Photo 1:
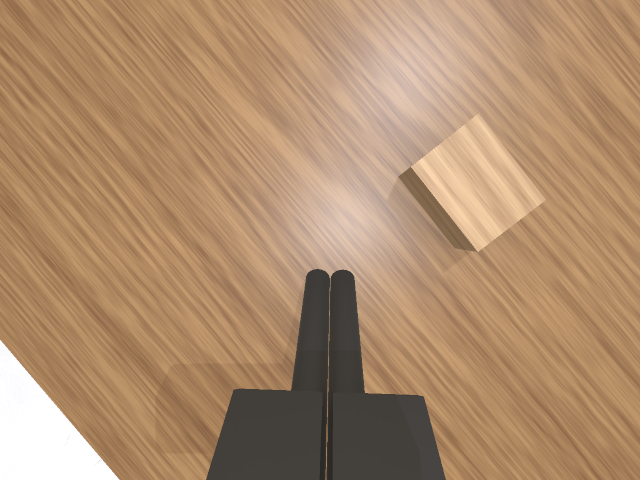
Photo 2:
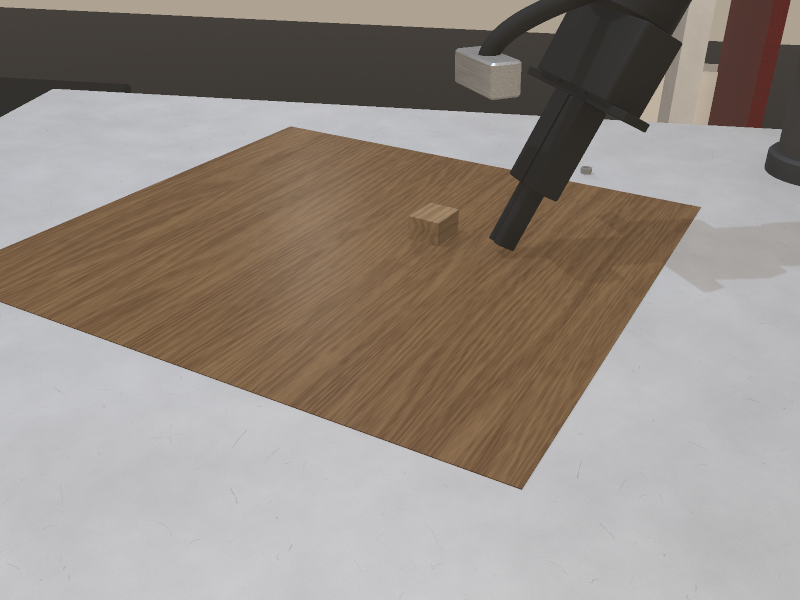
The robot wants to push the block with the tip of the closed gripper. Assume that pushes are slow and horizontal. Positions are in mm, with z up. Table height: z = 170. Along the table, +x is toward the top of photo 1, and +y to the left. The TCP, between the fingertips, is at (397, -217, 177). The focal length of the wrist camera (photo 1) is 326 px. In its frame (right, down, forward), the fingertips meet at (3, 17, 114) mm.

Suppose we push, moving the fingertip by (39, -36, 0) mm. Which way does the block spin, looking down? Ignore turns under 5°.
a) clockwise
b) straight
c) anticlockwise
a
